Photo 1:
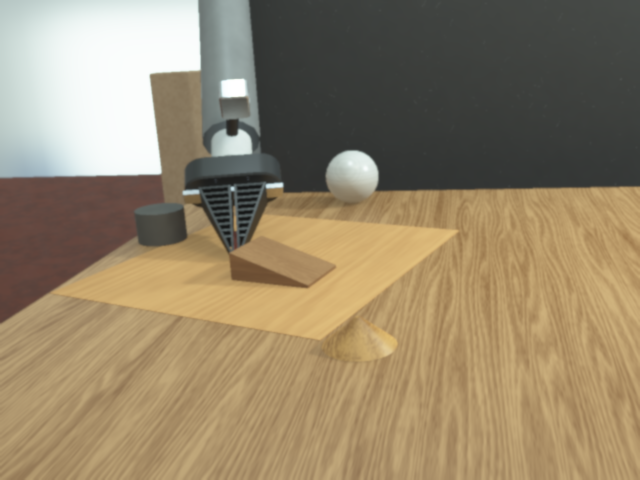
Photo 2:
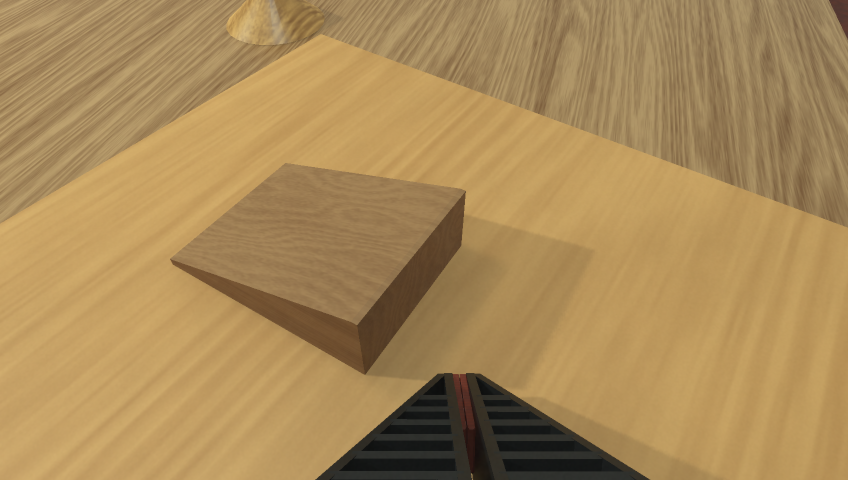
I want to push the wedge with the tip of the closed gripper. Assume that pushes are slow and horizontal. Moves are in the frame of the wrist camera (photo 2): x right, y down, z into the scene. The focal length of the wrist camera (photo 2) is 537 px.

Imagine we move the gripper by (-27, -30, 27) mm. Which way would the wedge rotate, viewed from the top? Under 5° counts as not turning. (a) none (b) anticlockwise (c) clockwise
a
